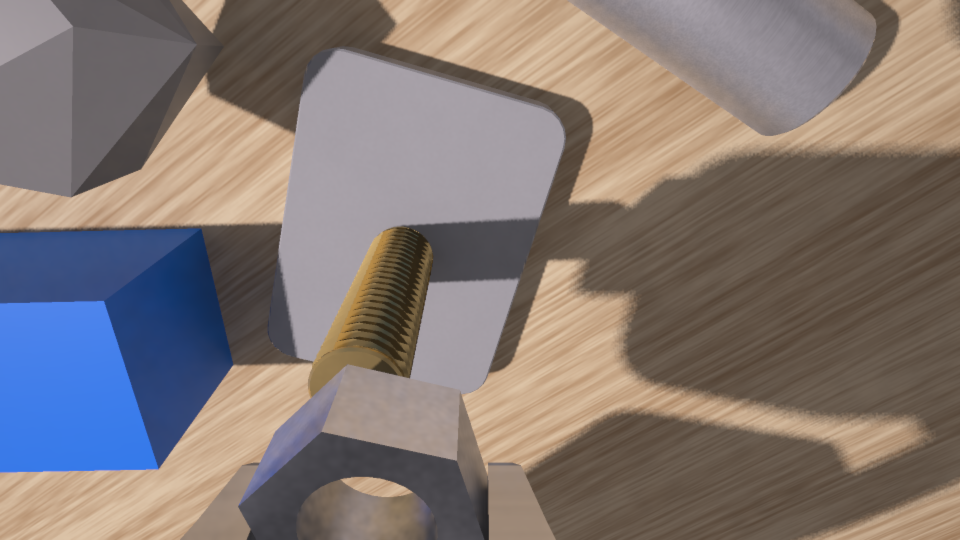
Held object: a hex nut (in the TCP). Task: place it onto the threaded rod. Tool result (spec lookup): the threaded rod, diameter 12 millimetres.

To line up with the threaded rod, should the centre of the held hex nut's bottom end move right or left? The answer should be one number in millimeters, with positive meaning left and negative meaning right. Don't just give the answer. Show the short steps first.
Leading end at [384, 451], threaded rod at [356, 391]
Gap along the axis ≈ 8.9 mm
Pushed straight on, it lands at [396, 399]
Its miss has a component of 40.2 px right
Scale that way ≈ 8.59 px/mm
Offset = 40.2 / 8.59 = 4.7 mm
=> 4.7
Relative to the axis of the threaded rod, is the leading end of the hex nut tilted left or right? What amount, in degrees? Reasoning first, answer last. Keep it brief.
Leading end at [384, 451]
10 mm back along its center line: [367, 530]
If it were straight, that would be at [366, 531]
The difference has a component of 0.3 px right
At about 11.5 px/mm, that's 0.3 / 11.5 = 0.0 mm
Its rear end leans asin(0.0 / 10) = 0° that way
=> 0°
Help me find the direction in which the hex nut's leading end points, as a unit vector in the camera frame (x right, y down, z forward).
[-0.01, -0.39, 0.92]
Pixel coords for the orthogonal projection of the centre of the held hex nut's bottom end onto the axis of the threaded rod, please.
[339, 442]
